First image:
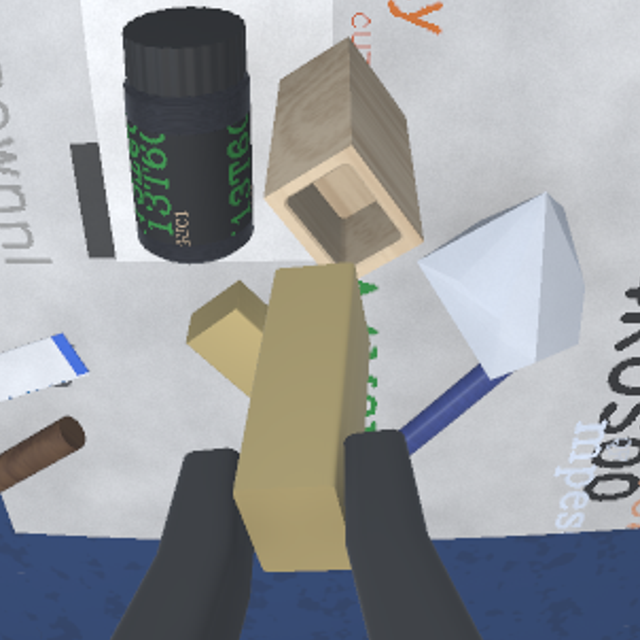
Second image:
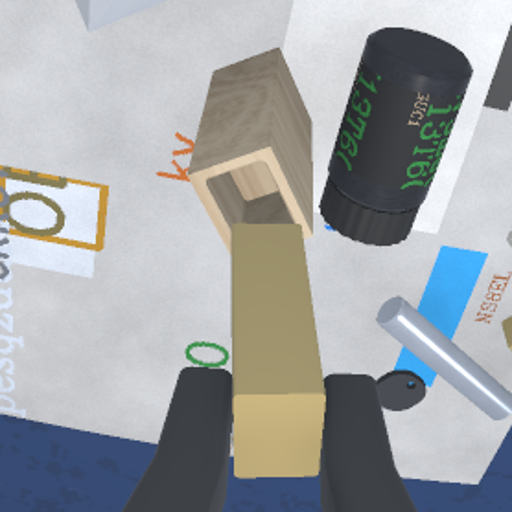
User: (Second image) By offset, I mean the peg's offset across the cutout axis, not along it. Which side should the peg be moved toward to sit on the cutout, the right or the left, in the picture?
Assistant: left
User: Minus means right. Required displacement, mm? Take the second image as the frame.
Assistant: 4.5 mm
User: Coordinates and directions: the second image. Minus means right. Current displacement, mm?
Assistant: -4.5 mm
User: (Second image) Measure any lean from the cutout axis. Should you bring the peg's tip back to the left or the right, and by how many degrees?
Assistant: The right, 4°
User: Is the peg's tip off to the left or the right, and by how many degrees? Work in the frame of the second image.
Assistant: The left, 4°
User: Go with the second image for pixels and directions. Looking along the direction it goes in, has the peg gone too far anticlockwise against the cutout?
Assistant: No
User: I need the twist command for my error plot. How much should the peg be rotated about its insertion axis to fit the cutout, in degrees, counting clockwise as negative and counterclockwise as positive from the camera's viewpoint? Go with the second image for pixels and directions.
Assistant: 25°
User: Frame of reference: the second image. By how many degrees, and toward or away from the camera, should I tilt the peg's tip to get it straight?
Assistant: 3 degrees, toward the camera.
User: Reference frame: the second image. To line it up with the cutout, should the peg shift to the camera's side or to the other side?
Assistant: the other side
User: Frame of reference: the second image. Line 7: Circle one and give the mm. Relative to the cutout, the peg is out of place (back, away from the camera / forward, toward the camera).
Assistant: Forward, toward the camera, 2.8 mm
